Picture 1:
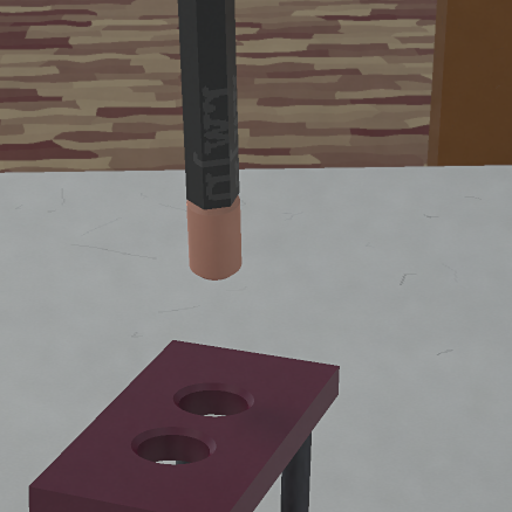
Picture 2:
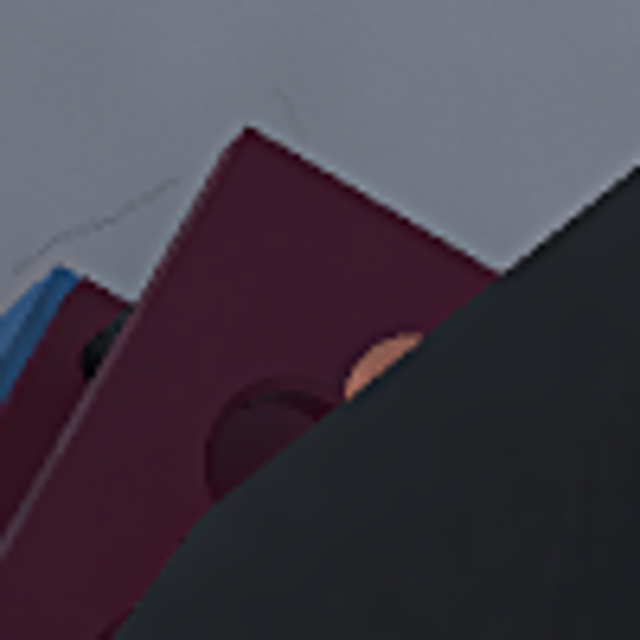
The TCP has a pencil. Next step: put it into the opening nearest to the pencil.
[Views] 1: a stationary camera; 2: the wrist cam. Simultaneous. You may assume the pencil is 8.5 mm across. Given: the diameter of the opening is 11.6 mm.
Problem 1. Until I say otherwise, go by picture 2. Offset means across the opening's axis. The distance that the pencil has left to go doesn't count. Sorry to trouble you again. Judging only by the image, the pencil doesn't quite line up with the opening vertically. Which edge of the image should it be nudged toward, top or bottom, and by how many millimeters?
Top, 0.8 mm

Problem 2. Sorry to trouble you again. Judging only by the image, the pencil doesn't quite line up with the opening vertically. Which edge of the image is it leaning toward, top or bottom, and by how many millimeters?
Bottom, 0.8 mm

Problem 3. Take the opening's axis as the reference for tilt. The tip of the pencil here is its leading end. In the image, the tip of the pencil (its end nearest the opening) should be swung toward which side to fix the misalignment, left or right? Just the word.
left

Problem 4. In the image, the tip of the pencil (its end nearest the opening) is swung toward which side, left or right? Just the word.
right

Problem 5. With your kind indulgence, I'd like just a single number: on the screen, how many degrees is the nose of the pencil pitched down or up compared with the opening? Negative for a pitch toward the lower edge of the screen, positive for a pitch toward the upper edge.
+14°

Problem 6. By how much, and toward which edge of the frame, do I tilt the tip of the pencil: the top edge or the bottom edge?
14° toward the bottom edge
